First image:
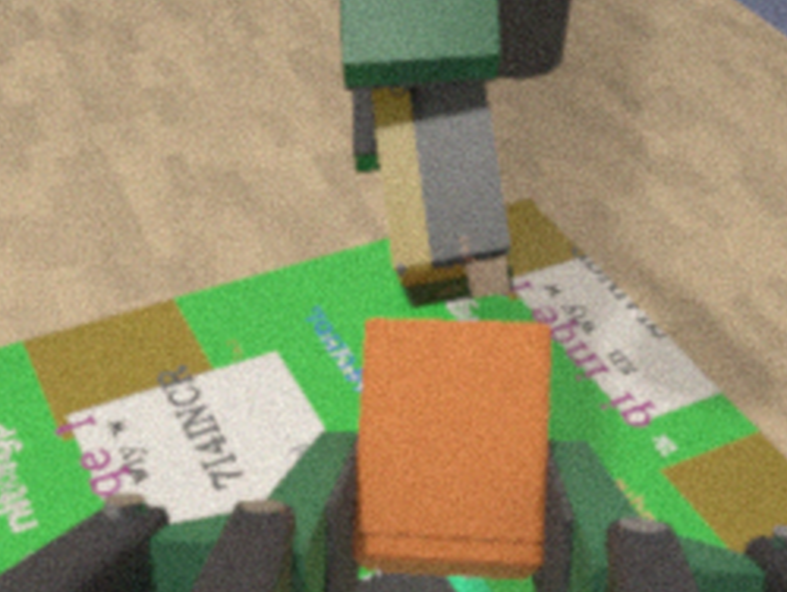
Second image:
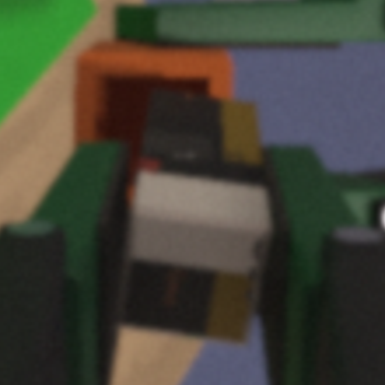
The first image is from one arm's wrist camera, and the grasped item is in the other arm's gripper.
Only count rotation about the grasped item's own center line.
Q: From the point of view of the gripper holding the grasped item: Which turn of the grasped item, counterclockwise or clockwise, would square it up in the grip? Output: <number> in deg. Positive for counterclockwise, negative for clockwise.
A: +7
